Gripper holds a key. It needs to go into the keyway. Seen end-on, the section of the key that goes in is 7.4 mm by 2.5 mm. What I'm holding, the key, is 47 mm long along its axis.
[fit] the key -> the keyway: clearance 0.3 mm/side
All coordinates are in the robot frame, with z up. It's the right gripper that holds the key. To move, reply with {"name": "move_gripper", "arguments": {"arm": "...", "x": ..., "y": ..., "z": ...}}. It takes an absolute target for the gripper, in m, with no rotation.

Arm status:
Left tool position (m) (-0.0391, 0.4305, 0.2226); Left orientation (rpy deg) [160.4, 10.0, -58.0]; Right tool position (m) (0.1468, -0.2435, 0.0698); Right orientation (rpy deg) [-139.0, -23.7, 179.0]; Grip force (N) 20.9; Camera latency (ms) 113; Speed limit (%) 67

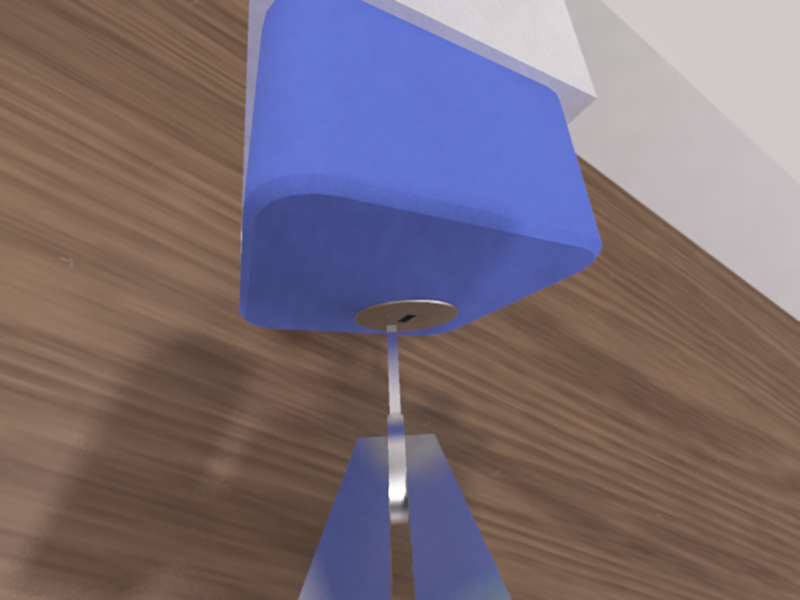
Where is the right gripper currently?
(0.1468, -0.2435, 0.0698)
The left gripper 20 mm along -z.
{"name": "move_gripper", "arguments": {"arm": "left", "x": -0.0391, "y": 0.4305, "z": 0.2026}}
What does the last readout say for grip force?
20.9 N
